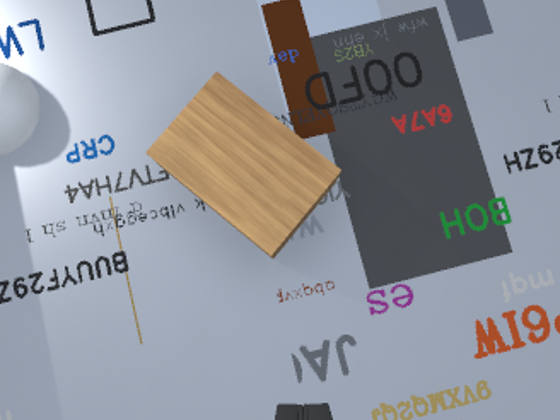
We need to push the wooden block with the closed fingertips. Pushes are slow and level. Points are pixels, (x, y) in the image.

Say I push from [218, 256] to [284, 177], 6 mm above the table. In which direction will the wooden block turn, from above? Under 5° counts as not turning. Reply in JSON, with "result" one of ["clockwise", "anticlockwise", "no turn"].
{"result": "anticlockwise"}
